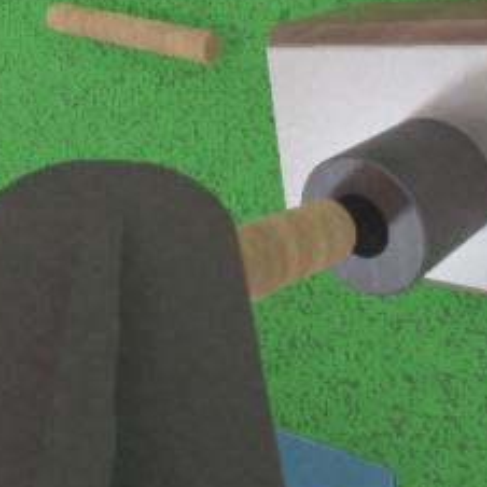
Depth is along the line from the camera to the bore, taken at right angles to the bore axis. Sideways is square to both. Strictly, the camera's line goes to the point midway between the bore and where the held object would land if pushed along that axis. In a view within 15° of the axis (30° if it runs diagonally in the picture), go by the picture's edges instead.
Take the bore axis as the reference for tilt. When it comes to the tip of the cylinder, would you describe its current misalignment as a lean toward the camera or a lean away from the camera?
Away
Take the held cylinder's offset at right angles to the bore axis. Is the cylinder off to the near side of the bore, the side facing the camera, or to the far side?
far
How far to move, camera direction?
2.3 mm toward the camera.
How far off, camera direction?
2.3 mm too far from the camera.
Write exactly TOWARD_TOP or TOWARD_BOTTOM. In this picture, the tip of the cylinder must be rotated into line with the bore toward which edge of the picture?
TOWARD_TOP
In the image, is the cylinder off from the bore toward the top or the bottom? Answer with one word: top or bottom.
top
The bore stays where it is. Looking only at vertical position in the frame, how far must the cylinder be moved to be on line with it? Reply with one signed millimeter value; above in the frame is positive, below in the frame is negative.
-1.6 mm
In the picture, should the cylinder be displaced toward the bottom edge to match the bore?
Yes
